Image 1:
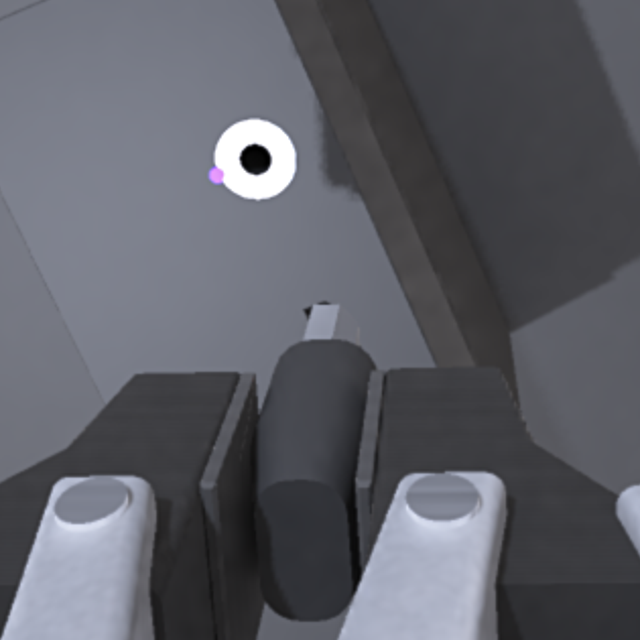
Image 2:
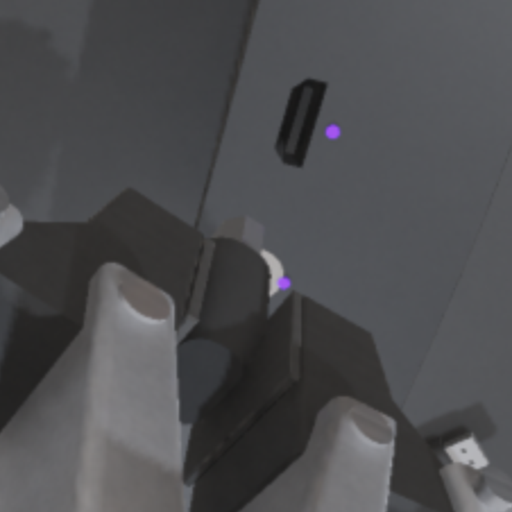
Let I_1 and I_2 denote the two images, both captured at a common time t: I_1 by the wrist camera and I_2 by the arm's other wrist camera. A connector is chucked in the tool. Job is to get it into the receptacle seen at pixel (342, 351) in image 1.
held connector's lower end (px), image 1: [340, 367]
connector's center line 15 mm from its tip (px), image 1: [322, 458]
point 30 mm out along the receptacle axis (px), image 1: [312, 503]
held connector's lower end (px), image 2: [218, 255]
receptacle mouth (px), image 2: [299, 122]
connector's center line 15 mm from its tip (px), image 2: [204, 320]
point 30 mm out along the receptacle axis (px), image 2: [296, 212]
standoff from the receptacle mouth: 26 mm
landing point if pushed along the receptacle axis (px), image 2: [235, 171]
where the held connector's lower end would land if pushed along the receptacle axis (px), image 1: [361, 260]
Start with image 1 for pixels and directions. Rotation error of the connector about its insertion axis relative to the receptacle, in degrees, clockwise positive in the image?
+20
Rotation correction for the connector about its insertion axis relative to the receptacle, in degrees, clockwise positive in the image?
-20
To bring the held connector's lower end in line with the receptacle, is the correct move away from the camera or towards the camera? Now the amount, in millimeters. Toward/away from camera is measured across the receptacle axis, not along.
13 mm away
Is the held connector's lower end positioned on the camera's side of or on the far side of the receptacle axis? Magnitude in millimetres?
13 mm to the camera's side
